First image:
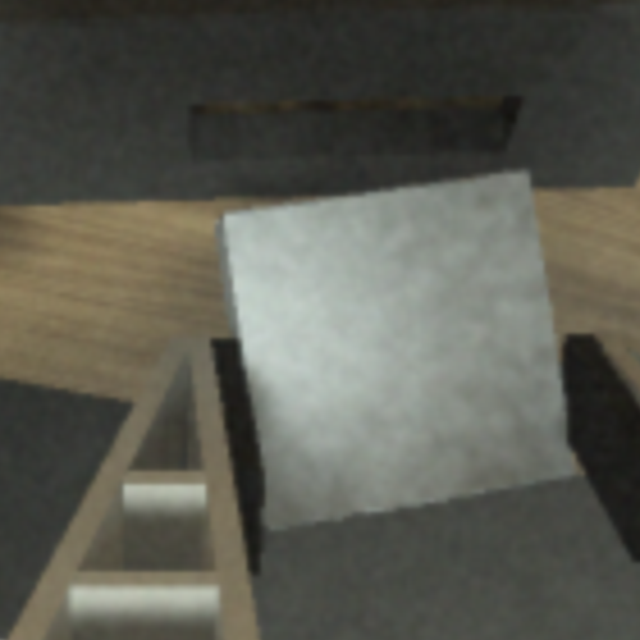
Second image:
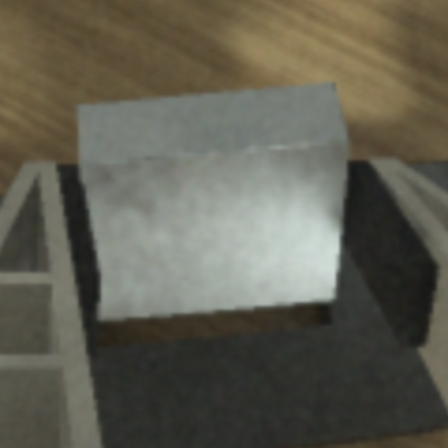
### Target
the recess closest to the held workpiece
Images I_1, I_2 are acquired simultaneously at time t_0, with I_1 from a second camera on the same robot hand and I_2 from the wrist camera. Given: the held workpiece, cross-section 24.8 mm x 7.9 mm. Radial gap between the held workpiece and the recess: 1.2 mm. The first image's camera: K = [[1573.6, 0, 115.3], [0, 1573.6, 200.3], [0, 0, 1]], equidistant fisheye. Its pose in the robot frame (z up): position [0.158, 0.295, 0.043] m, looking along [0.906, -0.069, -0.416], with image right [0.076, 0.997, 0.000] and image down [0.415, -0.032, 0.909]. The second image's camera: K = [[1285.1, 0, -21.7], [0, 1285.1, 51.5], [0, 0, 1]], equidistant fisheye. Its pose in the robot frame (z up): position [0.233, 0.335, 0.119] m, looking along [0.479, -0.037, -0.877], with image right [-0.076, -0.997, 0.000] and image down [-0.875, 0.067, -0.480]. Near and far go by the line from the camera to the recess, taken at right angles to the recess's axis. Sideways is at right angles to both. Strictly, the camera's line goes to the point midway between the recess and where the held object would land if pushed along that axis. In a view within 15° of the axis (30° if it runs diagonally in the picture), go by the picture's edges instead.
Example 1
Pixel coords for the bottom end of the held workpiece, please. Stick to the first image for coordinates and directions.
[368, 196]
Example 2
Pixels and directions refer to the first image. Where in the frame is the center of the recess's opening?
[354, 129]
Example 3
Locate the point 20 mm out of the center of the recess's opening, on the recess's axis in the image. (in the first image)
[369, 358]
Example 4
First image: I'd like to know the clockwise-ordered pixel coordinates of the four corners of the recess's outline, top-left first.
[187, 104], [525, 95], [506, 152], [191, 161]
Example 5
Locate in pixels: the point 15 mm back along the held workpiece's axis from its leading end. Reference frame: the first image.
[397, 380]
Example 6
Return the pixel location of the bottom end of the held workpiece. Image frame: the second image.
[213, 281]
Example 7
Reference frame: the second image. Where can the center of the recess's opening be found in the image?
[209, 292]
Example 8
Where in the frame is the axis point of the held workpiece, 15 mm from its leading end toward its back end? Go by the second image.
[212, 190]
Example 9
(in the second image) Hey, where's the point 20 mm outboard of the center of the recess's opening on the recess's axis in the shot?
[242, 228]
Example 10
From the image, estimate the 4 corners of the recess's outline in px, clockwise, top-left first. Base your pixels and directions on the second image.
[83, 259], [317, 238], [332, 324], [93, 347]
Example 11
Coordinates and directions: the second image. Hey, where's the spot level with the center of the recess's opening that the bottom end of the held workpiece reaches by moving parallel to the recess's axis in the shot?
[203, 300]
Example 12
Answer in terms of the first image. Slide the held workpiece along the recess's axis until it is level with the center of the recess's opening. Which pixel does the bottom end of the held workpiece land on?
[363, 124]
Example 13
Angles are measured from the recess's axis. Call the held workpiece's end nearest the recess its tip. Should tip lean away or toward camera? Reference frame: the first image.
away
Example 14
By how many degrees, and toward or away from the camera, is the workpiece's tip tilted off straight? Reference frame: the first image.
20 degrees, toward the camera.
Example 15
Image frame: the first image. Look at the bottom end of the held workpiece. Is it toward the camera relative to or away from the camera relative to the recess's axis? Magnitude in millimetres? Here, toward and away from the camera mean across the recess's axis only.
Toward, 0.8 mm
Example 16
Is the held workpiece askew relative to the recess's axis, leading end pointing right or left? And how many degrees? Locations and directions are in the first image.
Left, 5°
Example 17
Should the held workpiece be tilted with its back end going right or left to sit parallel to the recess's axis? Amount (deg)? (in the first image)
Left, 5°
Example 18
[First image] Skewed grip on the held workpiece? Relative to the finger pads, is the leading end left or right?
Left
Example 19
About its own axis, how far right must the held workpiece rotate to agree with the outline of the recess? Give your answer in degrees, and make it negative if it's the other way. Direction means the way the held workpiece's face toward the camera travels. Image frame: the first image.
-4
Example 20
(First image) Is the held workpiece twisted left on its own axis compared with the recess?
No
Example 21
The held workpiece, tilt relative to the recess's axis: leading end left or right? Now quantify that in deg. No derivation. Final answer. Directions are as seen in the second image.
Right, 17°
